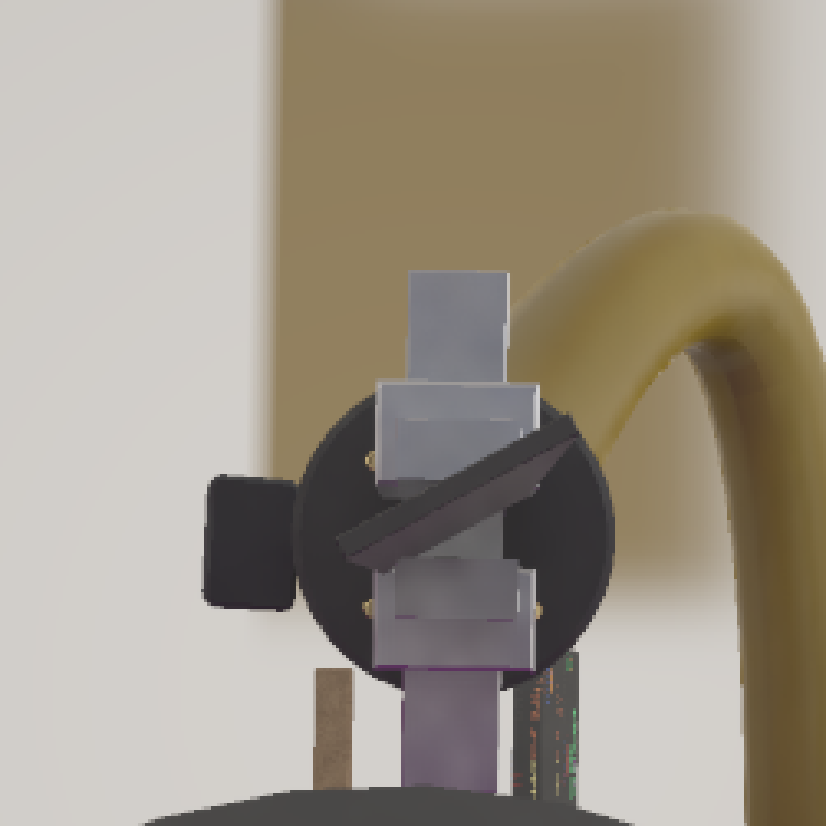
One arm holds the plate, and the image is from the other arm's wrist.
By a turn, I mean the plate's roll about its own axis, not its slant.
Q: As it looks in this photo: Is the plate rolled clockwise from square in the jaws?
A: no
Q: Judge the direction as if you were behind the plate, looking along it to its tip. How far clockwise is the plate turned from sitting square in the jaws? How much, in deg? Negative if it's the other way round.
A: 29.1
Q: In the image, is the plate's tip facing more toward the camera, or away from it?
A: toward
